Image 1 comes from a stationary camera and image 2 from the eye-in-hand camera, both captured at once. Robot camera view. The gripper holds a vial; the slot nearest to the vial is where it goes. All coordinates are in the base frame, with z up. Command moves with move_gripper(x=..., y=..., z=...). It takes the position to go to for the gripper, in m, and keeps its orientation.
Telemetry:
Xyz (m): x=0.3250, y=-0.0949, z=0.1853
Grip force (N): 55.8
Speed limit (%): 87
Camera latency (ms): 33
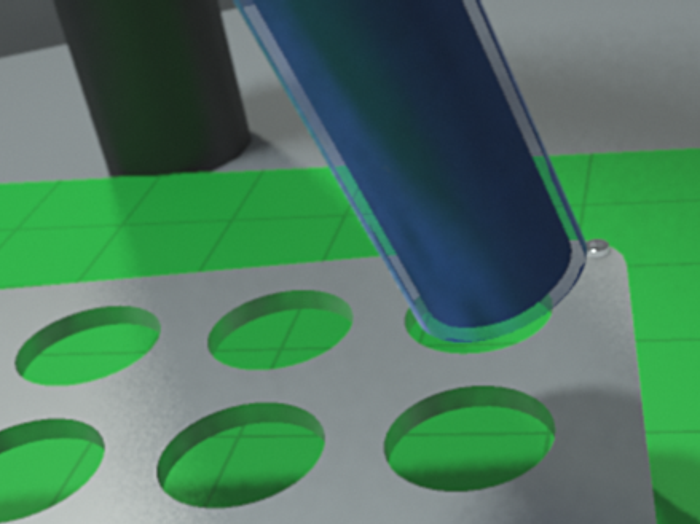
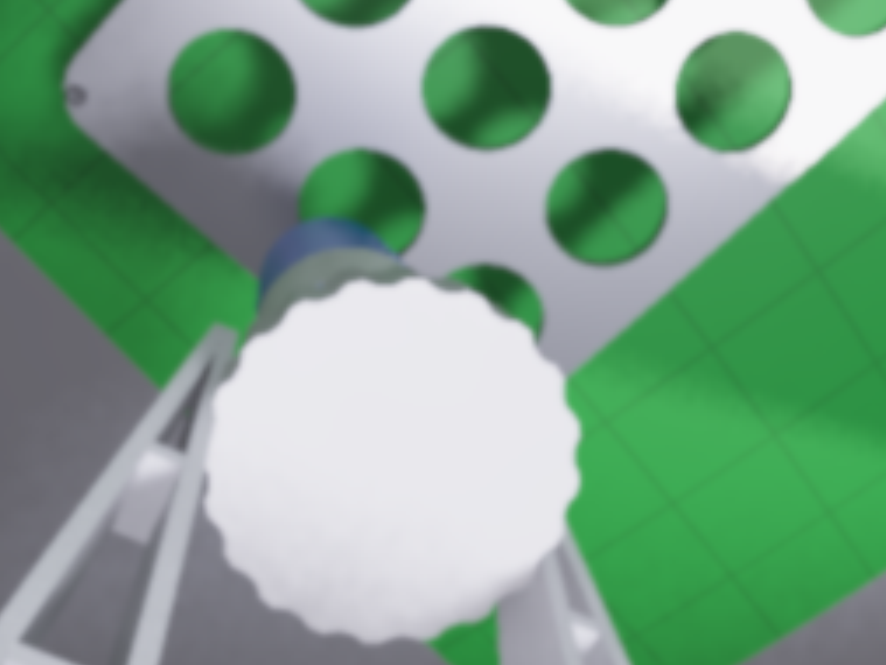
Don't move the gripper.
move_gripper(x=0.3250, y=-0.0949, z=0.1853)
